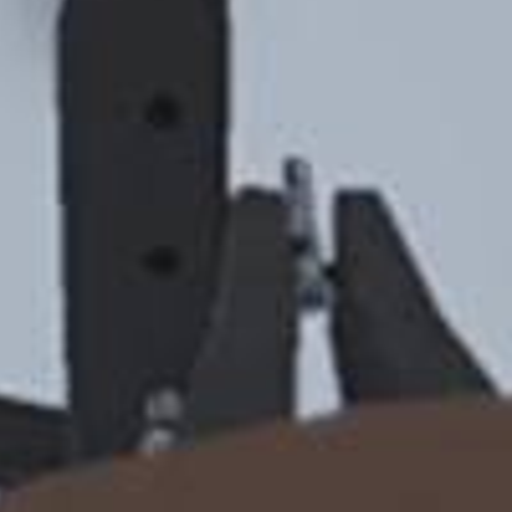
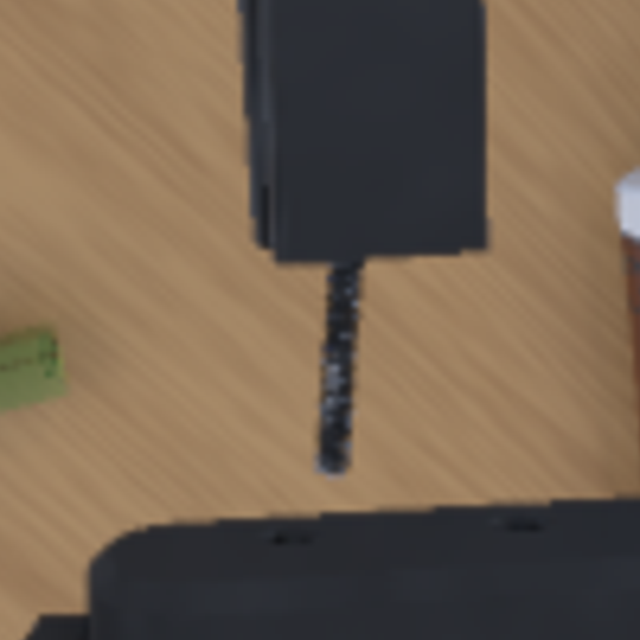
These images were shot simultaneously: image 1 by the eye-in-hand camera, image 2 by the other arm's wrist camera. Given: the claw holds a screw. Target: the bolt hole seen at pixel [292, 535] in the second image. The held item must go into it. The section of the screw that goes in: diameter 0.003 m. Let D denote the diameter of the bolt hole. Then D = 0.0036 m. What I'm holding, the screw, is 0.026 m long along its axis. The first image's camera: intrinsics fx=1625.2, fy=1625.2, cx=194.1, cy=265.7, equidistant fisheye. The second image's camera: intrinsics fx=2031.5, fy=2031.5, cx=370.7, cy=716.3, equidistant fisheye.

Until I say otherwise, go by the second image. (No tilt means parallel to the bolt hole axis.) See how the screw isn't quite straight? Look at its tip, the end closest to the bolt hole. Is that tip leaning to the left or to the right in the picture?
Left
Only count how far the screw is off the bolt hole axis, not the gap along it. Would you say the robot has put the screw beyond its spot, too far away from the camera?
Yes
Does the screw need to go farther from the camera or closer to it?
Closer to the camera, by 14.1 mm.
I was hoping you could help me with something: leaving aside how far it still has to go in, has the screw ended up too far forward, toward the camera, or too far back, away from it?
back
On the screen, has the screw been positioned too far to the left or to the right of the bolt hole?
It has been positioned too far to the right.
